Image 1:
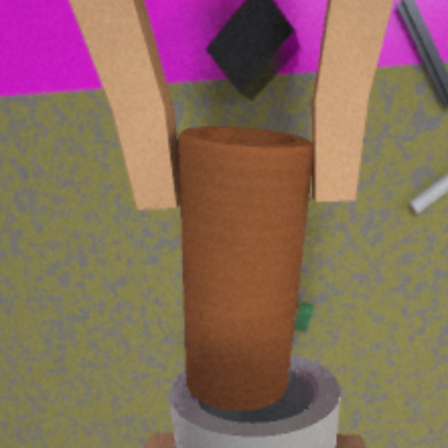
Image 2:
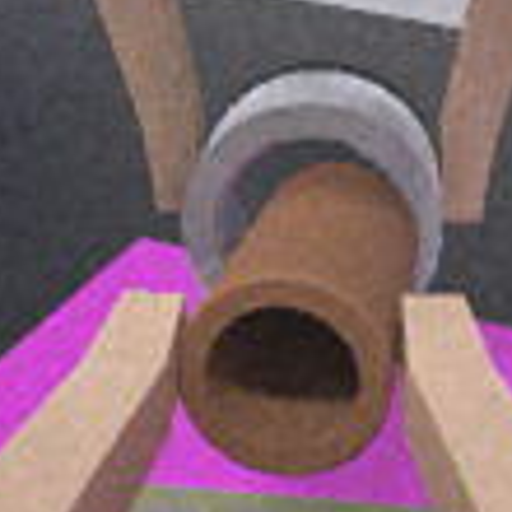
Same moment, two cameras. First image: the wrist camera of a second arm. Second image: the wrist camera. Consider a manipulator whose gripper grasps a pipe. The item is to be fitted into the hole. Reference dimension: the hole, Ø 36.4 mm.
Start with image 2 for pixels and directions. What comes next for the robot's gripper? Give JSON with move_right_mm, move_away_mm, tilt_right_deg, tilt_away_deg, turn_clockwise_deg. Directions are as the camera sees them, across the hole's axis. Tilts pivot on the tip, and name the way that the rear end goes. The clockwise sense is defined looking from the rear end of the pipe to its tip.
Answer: {"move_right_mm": -5.7, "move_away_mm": -0.3, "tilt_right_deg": 5, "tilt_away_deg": 4, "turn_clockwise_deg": 0}
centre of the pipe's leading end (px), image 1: [237, 379]
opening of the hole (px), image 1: [255, 387]
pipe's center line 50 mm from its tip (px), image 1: [244, 211]
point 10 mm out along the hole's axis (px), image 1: [255, 357]
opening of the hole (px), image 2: [311, 229]
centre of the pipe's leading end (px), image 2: [339, 239]
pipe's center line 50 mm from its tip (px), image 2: [300, 334]
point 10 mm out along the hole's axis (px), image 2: [307, 249]
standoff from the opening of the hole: 0.19 cm
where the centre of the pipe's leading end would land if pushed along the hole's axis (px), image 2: [339, 235]
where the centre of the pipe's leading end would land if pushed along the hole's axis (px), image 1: [237, 385]
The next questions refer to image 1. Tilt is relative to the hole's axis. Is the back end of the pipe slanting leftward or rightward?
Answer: It slants rightward.
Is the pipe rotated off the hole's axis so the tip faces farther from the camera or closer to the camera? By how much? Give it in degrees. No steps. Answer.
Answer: farther, 5 degrees
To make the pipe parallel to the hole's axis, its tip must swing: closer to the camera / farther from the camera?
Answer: closer
